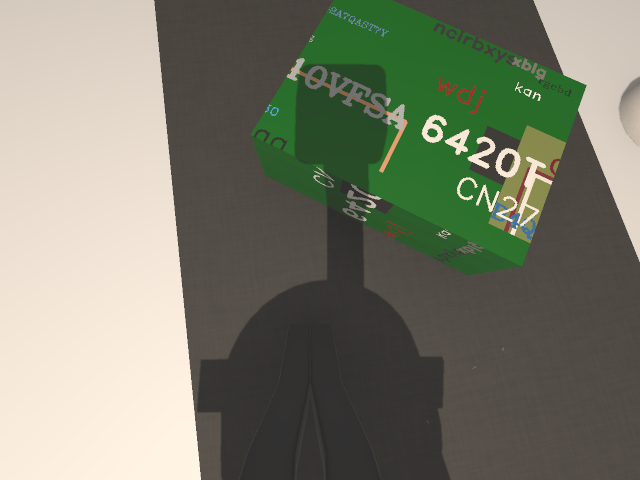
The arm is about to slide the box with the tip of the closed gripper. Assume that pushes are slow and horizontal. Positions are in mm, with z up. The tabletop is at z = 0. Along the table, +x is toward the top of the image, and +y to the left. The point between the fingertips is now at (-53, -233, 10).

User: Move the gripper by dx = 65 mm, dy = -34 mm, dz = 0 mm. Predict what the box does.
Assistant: It slides along with almost no turn.

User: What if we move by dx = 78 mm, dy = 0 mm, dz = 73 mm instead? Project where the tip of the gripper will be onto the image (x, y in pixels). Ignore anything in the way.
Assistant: (312, 29)

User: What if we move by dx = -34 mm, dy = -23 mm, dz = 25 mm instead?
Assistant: (378, 450)
